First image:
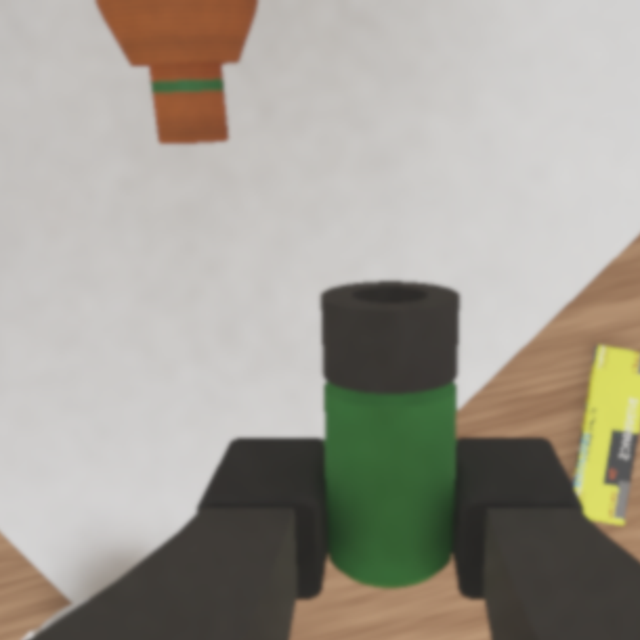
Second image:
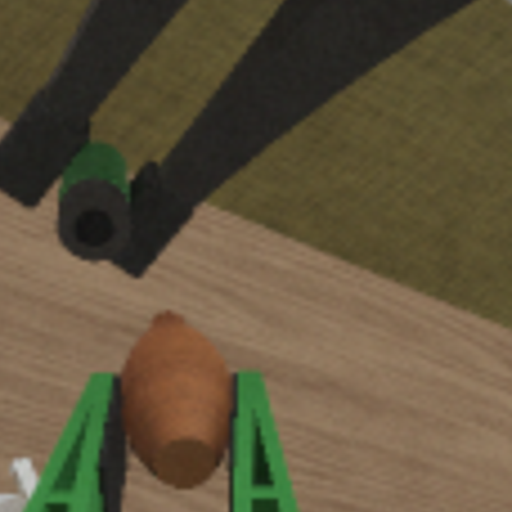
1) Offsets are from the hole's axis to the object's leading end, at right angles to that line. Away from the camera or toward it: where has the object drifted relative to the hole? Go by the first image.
Away from it

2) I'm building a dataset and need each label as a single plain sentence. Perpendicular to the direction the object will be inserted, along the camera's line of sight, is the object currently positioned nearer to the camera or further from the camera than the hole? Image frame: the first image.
It is positioned further from the camera.

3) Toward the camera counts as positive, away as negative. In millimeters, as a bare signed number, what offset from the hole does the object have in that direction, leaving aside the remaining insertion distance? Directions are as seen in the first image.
-3.9

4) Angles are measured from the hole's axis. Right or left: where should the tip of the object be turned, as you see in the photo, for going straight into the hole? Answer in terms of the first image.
left

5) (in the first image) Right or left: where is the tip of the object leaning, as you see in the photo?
right

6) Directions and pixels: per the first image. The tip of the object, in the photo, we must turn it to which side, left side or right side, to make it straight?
left

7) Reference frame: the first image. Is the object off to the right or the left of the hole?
It's off to the left.

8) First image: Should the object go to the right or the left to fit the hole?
It should go to the right.
